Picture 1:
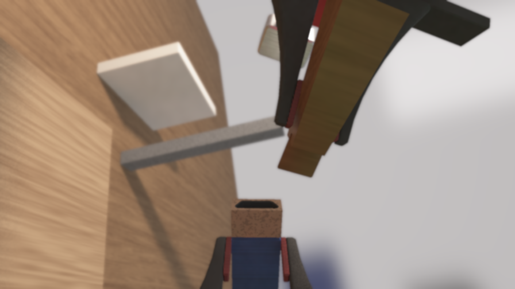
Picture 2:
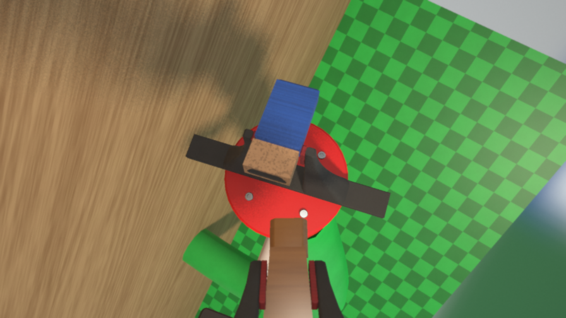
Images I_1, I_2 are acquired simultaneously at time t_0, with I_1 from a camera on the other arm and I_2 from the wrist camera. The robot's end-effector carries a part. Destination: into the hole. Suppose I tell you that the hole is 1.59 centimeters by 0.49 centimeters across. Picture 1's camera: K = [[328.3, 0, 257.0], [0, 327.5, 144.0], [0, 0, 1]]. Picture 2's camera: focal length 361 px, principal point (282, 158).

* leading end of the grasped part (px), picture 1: (293, 171)
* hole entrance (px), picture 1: (256, 204)
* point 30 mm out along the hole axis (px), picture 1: (258, 130)
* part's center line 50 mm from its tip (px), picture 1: (351, 37)
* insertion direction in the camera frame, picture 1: [-0.02, 0.94, 0.35]
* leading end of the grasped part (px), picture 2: (288, 218)
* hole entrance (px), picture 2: (266, 175)
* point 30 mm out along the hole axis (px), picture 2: (239, 248)
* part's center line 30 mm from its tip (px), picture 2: (288, 305)
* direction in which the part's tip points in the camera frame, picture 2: [0.00, -0.93, 0.38]
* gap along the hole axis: 14.0 mm
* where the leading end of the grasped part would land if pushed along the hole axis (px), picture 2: (299, 185)
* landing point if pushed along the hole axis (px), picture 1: (291, 204)
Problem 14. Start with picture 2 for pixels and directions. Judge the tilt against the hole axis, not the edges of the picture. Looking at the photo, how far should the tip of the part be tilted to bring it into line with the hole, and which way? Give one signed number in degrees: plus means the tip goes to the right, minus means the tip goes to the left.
18°
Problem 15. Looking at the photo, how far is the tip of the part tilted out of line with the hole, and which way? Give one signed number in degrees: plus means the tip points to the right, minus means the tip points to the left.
-18°
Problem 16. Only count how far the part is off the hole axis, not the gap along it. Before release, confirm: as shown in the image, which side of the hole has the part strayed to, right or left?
Right
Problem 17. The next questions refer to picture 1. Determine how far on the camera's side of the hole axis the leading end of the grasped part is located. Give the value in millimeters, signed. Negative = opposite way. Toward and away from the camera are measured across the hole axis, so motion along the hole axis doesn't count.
-1.5
